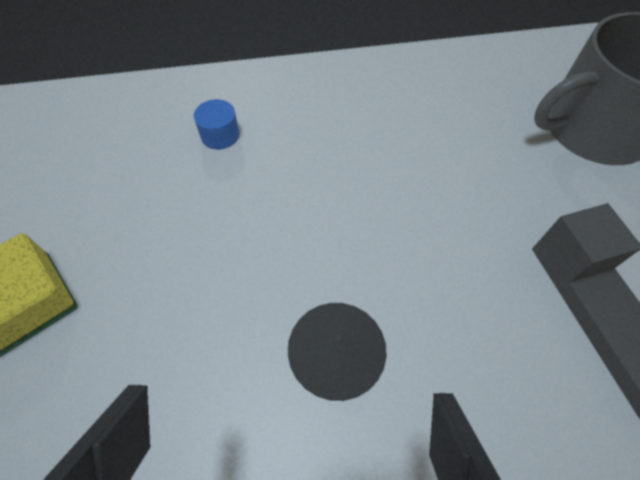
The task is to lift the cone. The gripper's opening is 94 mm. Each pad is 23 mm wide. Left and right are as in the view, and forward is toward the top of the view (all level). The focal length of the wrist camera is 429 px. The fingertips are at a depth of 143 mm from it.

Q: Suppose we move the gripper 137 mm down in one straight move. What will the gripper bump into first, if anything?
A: The table

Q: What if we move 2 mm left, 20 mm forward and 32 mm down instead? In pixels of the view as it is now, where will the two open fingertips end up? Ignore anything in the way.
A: (180, 376) and (402, 382)

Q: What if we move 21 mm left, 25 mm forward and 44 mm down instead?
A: (147, 372) and (355, 377)
